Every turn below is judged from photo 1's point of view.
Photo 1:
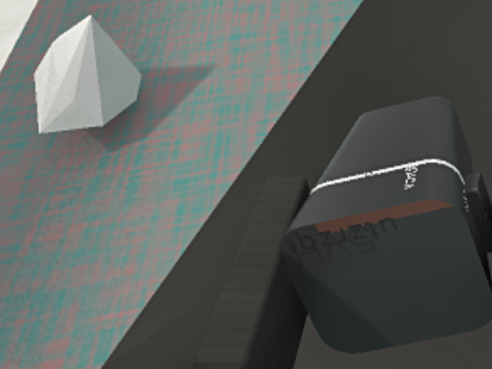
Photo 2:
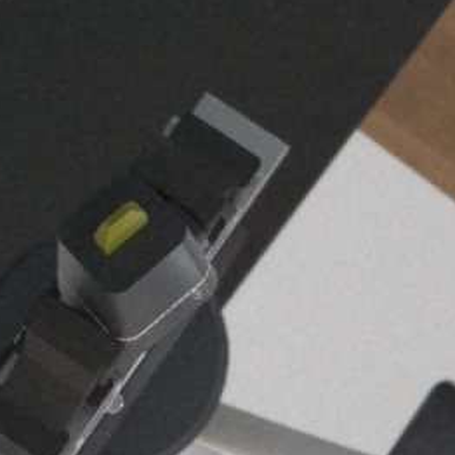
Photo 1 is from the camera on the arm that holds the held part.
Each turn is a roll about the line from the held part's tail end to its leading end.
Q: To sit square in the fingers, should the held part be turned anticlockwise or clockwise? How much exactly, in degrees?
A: clockwise, 15°
